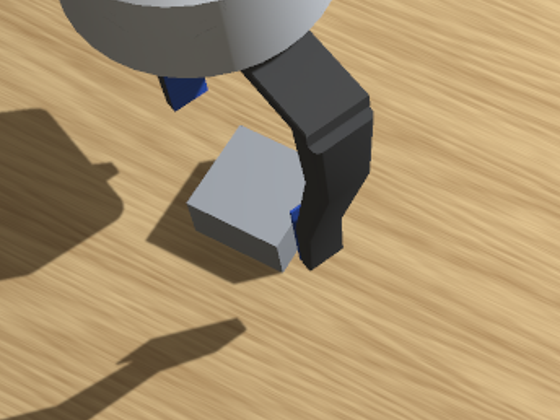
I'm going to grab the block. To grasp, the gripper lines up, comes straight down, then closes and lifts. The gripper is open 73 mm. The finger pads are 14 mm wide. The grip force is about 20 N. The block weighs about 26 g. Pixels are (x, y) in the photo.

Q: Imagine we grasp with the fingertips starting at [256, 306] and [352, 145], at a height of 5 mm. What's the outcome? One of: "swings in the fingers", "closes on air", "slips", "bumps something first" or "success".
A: success
